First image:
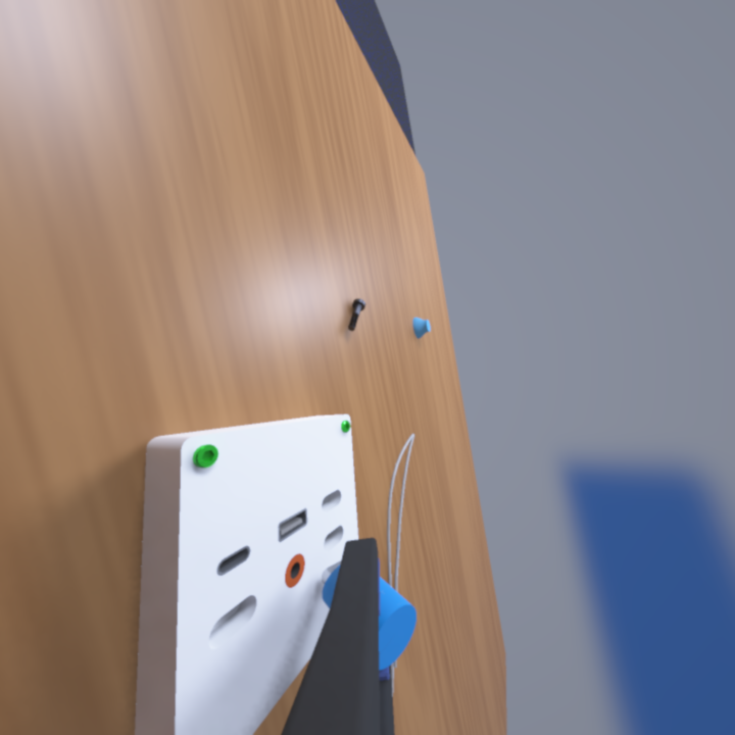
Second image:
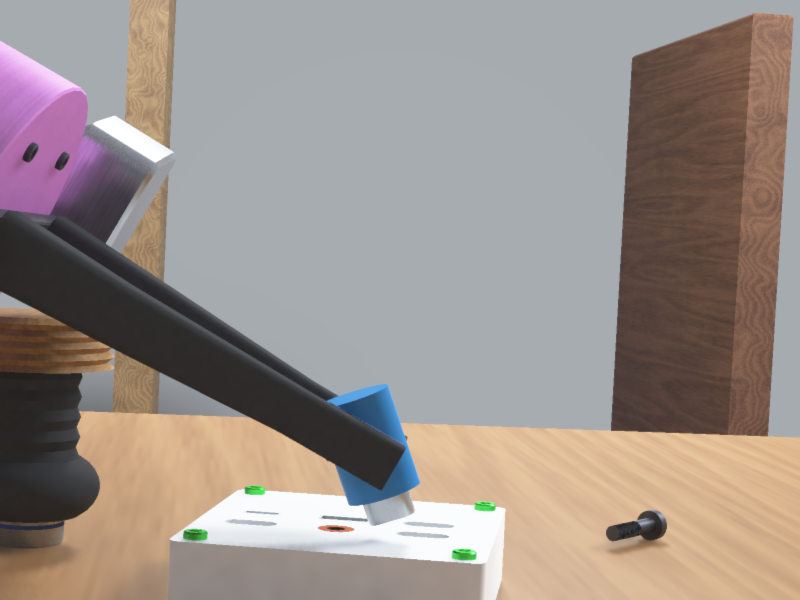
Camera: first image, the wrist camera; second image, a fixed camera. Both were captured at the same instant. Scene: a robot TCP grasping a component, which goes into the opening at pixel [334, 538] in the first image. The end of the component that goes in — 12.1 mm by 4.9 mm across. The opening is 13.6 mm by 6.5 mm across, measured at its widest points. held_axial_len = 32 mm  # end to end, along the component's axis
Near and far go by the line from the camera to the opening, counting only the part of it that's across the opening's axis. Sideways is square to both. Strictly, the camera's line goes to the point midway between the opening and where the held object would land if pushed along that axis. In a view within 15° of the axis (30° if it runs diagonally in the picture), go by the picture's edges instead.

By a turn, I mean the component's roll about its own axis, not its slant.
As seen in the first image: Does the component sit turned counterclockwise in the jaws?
No
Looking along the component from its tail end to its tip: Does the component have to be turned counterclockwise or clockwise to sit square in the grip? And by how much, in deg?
Counterclockwise, 7 degrees
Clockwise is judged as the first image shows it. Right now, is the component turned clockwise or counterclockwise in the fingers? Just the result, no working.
Clockwise
